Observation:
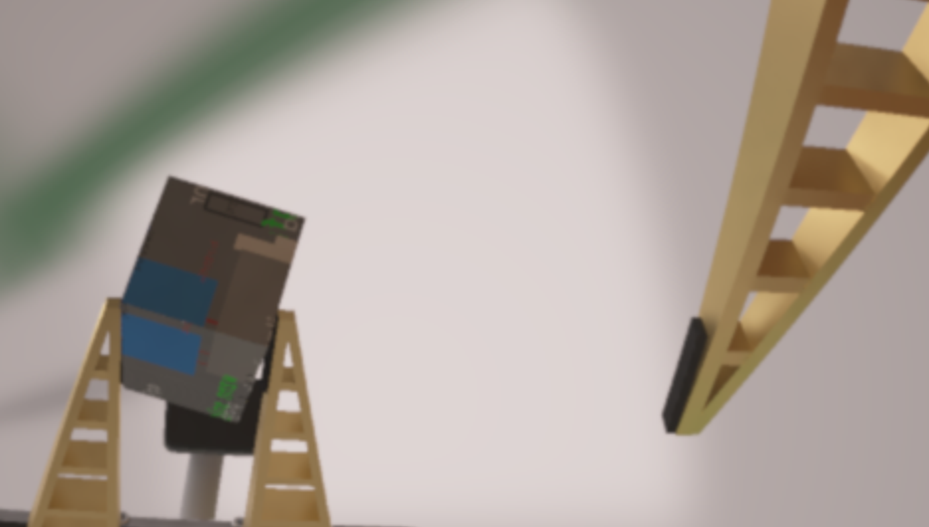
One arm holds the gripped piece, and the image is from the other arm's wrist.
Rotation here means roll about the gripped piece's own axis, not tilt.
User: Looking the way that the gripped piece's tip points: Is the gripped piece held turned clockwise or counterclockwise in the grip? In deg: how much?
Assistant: 13.6° counterclockwise
